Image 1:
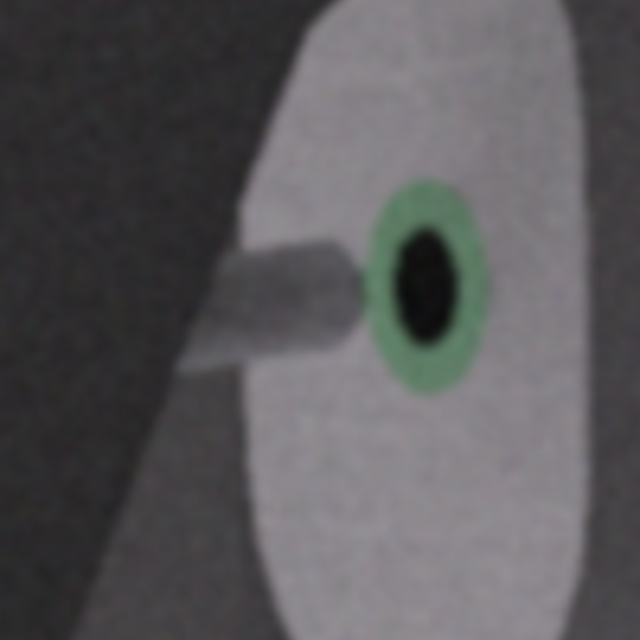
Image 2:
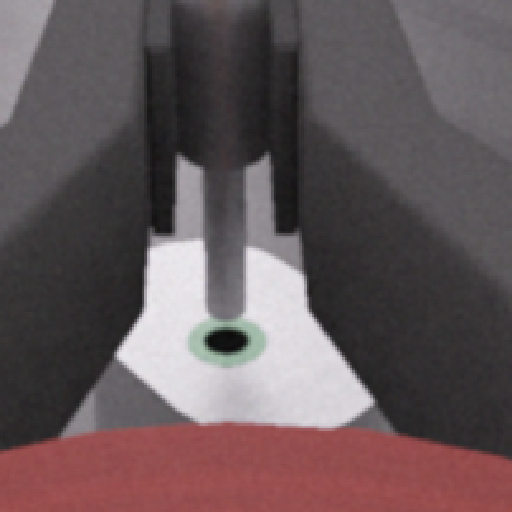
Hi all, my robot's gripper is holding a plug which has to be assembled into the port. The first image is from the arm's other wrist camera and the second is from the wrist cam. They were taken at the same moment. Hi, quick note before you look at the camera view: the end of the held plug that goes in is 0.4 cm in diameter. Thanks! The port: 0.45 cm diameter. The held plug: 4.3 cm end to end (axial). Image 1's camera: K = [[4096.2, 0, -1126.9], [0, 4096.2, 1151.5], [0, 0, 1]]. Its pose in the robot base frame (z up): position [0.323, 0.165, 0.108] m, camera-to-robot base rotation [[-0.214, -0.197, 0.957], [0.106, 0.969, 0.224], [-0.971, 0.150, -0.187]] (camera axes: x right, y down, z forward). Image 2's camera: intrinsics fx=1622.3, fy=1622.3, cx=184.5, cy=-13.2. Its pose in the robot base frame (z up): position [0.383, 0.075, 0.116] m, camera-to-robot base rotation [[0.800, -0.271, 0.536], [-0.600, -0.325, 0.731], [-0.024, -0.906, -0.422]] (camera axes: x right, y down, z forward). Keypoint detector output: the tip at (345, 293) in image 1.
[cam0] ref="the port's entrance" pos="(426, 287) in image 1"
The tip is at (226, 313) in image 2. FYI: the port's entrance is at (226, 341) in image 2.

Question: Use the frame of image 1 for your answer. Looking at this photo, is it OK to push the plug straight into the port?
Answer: Yes. It's lined up and straight, so push it straight in.
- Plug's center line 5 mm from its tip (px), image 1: (219, 308)
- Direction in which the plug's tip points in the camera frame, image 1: [0.97, -0.15, 0.19]
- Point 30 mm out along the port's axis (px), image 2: (222, 59)
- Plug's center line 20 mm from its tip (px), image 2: (223, 127)
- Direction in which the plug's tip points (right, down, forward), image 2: [0.02, 0.91, 0.42]
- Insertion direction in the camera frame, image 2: [0.02, 0.91, 0.42]
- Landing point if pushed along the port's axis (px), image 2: (226, 342)
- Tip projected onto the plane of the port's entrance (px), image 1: (428, 283)
